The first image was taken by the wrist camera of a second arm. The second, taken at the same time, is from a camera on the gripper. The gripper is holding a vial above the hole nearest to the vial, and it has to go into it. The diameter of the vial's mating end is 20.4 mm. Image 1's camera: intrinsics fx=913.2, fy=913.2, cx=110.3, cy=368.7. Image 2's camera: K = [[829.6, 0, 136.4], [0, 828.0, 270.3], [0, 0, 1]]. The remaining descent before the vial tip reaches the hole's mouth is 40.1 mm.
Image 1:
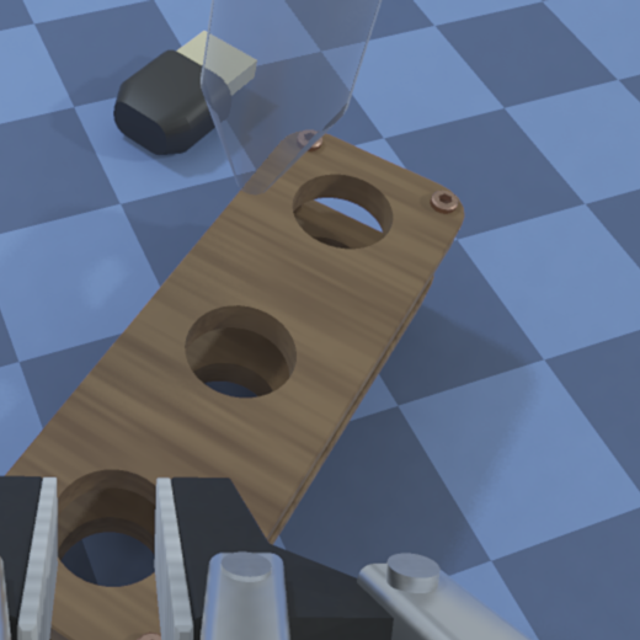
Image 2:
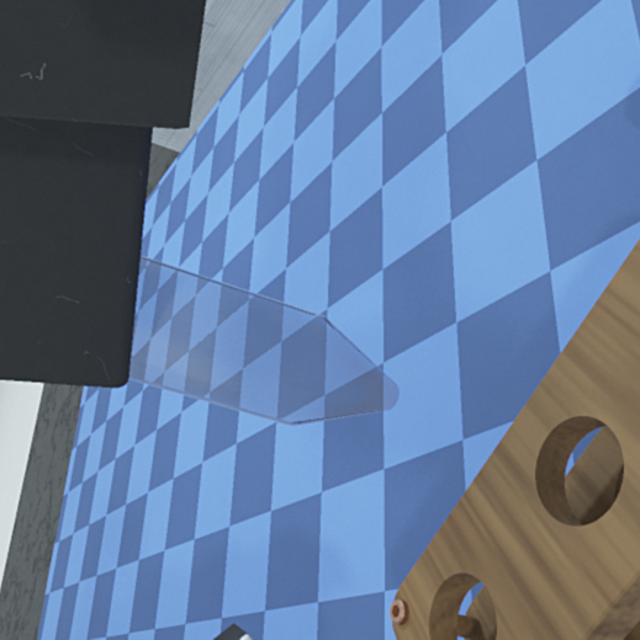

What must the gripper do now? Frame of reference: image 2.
Shift the vial 3.4 mm down in the image and 3.8 mm towards the camera. Then push it straight in.
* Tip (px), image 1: (253, 182)
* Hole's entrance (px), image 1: (240, 350)
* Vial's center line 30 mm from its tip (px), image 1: (292, 10)
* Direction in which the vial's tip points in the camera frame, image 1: [-0.03, 0.55, 0.84]
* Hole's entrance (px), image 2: (577, 470)
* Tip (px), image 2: (390, 396)
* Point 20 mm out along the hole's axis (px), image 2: (490, 444)
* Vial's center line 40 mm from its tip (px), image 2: (193, 335)
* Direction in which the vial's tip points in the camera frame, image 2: [0.92, 0.30, 0.25]
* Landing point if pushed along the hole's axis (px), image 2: (566, 448)
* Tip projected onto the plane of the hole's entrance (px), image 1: (221, 333)
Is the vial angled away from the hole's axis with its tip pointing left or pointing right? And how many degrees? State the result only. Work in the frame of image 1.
Left, 1°
